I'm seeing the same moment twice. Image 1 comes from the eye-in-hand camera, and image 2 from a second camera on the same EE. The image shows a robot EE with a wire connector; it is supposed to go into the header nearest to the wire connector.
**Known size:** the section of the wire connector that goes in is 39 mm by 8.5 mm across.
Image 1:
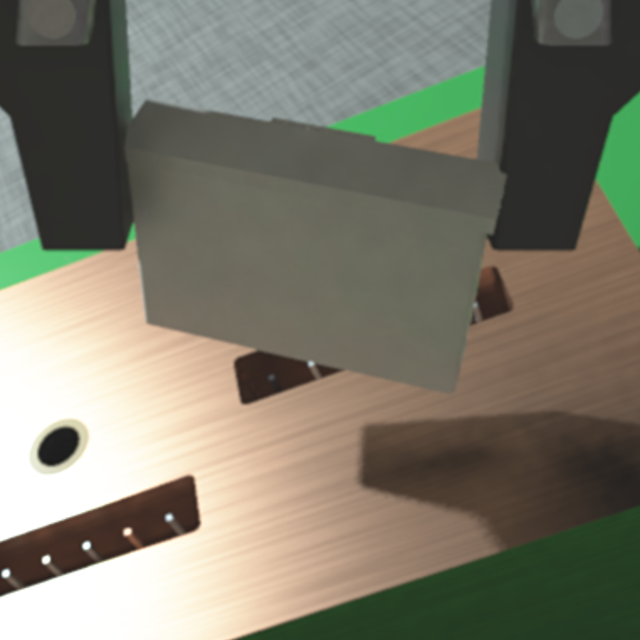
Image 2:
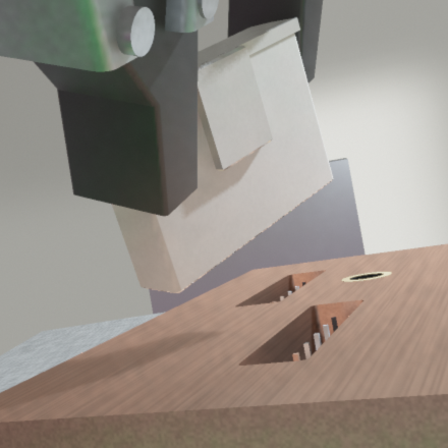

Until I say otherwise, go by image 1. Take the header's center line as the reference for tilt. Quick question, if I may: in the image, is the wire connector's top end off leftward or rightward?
It is off 19° rightward.

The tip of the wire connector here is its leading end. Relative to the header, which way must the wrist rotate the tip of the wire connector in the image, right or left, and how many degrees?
Right, 19 degrees

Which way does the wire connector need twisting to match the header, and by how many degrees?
Counterclockwise, 26°

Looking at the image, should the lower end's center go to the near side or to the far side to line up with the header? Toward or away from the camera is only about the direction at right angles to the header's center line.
far side

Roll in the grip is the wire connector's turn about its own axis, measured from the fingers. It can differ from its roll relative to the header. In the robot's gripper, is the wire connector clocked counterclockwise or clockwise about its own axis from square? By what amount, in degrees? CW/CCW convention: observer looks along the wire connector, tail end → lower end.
17° clockwise

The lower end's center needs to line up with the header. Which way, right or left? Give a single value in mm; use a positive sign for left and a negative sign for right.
-8

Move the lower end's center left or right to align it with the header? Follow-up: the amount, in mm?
8 mm right
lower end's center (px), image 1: (303, 335)
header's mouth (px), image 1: (368, 335)
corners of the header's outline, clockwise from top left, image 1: (232, 358), (495, 263), (516, 309), (240, 407)
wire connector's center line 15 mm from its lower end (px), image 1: (306, 245)
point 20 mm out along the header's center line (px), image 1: (326, 238)
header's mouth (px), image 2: (309, 328)
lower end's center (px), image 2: (244, 229)
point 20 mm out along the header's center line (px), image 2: (285, 190)
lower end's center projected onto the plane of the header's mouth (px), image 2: (261, 324)
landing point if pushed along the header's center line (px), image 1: (337, 403)
